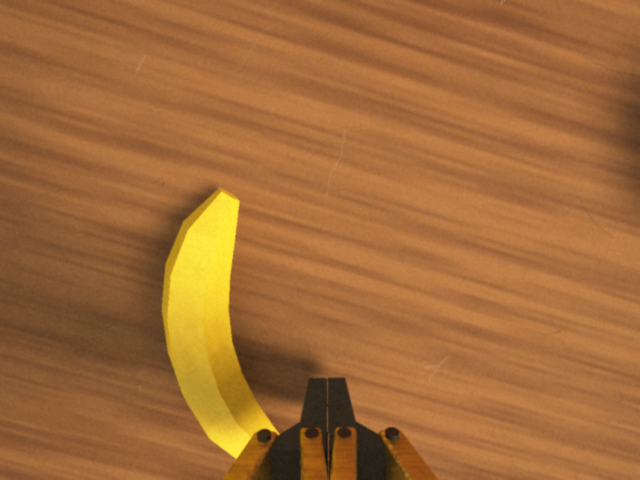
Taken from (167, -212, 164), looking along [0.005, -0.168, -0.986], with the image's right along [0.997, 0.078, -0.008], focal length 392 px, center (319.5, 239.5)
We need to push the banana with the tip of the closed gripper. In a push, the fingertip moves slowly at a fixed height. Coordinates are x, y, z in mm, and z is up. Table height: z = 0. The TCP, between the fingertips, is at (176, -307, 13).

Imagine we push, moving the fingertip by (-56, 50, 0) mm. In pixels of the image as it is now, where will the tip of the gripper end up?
(198, 276)

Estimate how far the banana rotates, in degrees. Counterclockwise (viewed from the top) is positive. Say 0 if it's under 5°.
13

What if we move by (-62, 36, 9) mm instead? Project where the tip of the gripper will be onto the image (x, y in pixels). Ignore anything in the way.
(172, 317)

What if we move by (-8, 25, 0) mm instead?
(312, 345)

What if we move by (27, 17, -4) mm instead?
(395, 365)

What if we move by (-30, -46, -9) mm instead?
(255, 476)

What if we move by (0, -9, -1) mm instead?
(325, 420)
